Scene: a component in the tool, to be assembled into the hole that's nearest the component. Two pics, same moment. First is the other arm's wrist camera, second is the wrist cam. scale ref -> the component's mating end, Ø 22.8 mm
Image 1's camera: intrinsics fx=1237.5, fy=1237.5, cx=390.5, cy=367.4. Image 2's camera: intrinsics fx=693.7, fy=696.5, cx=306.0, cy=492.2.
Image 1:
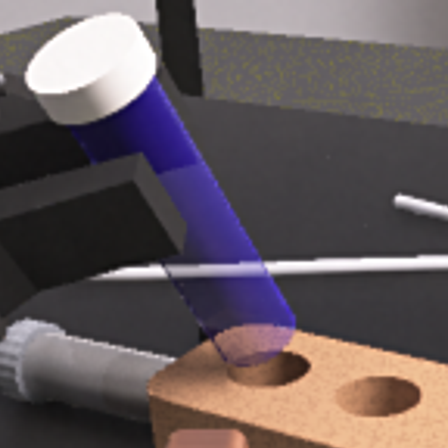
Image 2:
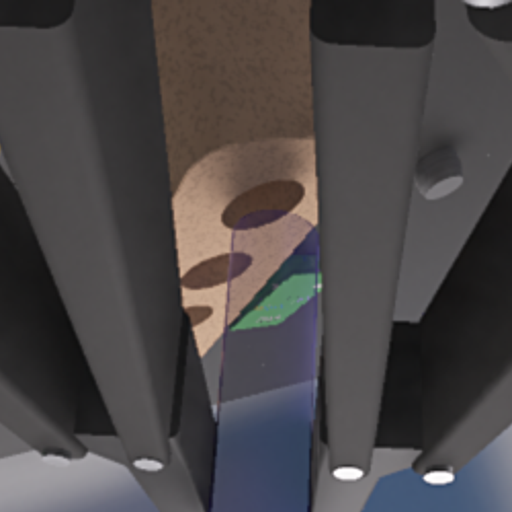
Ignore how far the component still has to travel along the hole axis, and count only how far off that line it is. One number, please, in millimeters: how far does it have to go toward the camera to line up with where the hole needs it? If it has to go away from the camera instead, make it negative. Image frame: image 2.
-2.0 mm

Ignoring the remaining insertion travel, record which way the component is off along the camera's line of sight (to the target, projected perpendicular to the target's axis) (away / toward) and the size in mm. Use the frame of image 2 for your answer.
Toward, 2.0 mm

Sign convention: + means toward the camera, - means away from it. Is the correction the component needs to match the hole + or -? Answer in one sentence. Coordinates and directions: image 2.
The correction is -.

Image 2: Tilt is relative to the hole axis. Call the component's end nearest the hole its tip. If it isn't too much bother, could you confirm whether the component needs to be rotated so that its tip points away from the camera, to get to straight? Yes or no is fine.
No

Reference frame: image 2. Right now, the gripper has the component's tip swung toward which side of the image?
Right
